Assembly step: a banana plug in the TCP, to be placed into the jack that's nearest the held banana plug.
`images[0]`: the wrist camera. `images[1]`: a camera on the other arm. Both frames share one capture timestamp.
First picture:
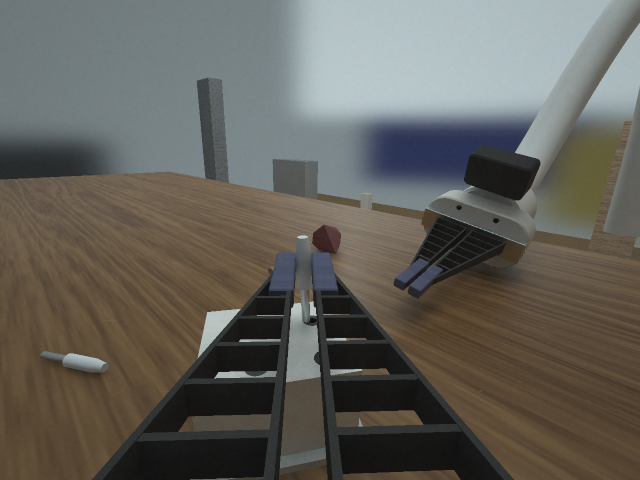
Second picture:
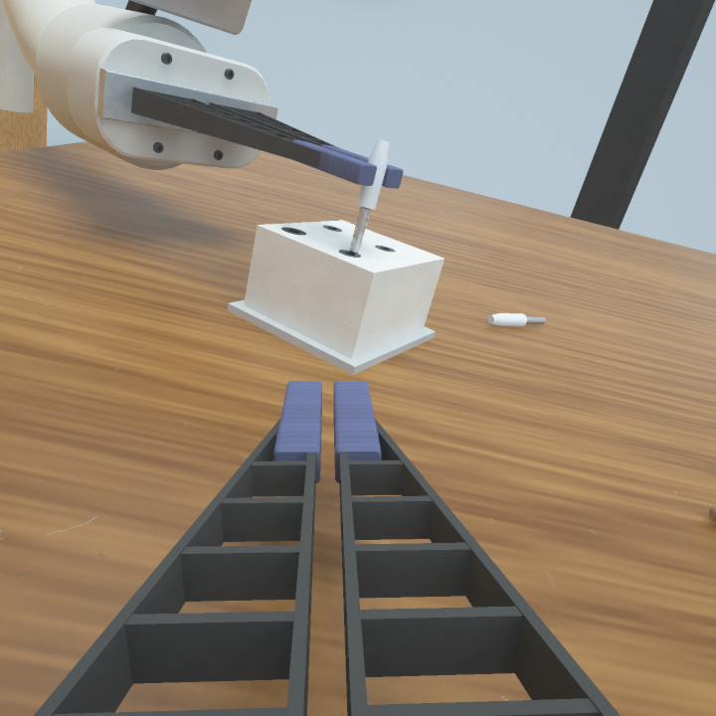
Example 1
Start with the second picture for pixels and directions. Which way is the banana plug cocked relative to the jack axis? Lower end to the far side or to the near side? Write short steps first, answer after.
If it were straight, the banana plug would be seen about 77° from end-on
It's seen about 79° from end-on
Its rear end leans 79 - 77 = 2° to the far side, so its lower end points to the near side
Final answer: Near side
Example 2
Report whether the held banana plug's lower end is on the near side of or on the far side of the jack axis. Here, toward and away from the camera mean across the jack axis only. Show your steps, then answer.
The second picture: lower end at (353,252), jack at (349,253)
The first picture: lower end at (306,321), jack at (312,320)
Let g be the gap along the axis, d the offset away from the second picture's camera, and s the offset to the right in the second picture
s ≈ 1.4 mm
In the second picture it looks 0.8 mm out along the axis: 0.97 g + 0.23 d = 0.8
In the first picture it looks -2.9 mm across the axis (right is positive): -0.73 d - 0.68 s = -2.9
Solving: g = 0.2 mm, d = 2.7 mm
Final answer: Far side
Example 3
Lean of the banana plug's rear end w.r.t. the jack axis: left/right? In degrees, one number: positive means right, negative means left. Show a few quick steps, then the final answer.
Lower end at (353,252)
30 mm back along its center line: (374,174)
If it were straight, that would be at (372,173)
The difference has a component of 2.1 px right
At about 2.72 px/mm, that's 2.1 / 2.72 = 0.8 mm
Its rear end leans asin(0.8 / 30) = 2° that way, so its lower end points left
Final answer: 2
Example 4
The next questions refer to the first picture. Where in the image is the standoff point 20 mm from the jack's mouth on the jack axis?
(312,282)
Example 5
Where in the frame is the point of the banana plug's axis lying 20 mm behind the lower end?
(304,282)
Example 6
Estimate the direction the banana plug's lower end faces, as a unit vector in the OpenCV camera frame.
[0.03, 0.95, 0.30]
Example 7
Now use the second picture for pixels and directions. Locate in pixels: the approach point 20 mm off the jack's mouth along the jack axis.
(362,201)
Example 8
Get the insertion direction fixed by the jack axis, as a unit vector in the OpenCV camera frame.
[-0.23, 0.89, 0.40]
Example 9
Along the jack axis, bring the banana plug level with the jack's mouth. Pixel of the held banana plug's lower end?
(353,252)
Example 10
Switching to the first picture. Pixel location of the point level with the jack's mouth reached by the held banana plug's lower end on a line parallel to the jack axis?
(306,321)
